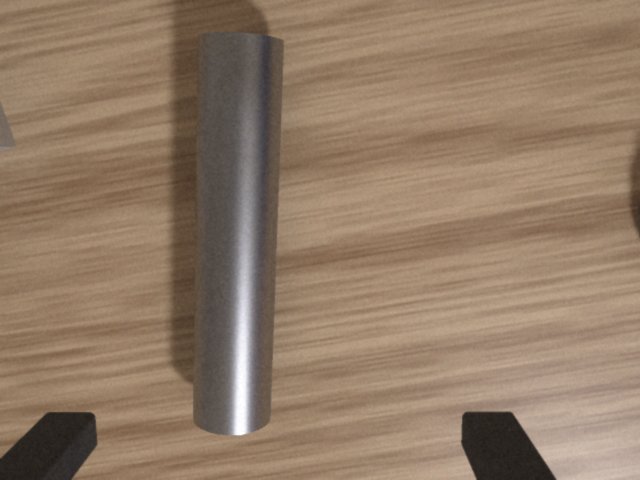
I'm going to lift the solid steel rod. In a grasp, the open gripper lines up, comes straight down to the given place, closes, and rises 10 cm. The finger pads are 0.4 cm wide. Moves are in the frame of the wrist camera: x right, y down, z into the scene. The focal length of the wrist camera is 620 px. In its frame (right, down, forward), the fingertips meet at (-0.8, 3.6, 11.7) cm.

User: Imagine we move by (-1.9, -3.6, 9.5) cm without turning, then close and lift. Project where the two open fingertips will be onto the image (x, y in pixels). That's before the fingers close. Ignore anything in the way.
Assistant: (141, 239) and (342, 238)

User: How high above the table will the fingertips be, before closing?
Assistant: 1.1 cm

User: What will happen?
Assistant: It's held firmly, and lifts cleanly.

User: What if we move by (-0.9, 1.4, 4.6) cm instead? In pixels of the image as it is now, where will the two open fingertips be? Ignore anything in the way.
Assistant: (124, 428) and (386, 428)

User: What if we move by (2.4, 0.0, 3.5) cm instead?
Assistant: (247, 385) and (527, 385)

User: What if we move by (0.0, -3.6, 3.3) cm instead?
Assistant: (146, 239) and (429, 237)
